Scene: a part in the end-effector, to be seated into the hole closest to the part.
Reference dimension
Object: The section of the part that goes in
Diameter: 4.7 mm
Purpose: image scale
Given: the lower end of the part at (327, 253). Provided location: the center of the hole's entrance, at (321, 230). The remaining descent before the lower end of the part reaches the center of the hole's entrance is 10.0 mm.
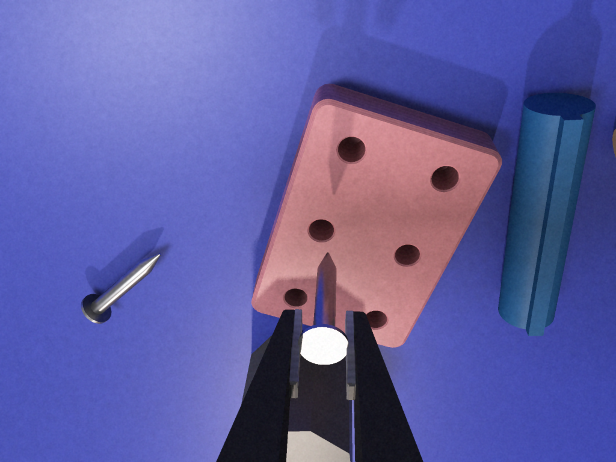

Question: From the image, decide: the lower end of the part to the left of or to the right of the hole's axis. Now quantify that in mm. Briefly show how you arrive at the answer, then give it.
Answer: Tip at (327, 253), hole at (321, 230)
Gap along the axis ≈ 10.0 mm
Pushed straight in, it lands at (328, 232)
Its miss has a component of 7.6 px right
Scale that way ≈ 3.74 px/mm
Offset = 7.6 / 3.74 = 2.0 mm
Answer: right, 2.0 mm
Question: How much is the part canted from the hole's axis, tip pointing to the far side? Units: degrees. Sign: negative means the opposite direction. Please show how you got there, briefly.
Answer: If it were straight, the part would be seen about 35° from end-on
It's seen about 35° from end-on
Its rear end leans 35 - 35 = 0°
Answer: 0
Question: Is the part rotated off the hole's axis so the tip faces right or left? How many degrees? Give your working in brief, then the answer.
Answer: Tip at (327, 253)
30 mm back along its center line: (323, 335)
If it were straight, that would be at (323, 335)
The difference has a component of 0.0 px left
At about 4.82 px/mm, that's 0.0 / 4.82 = 0.0 mm
Its rear end leans asin(0.0 / 30) = 0° that way
Answer: 0°
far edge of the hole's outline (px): (320, 241)
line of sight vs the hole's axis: 32°
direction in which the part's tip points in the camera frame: [0.06, -0.54, 0.84]
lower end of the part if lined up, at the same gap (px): (319, 252)
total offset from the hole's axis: 2.1 mm
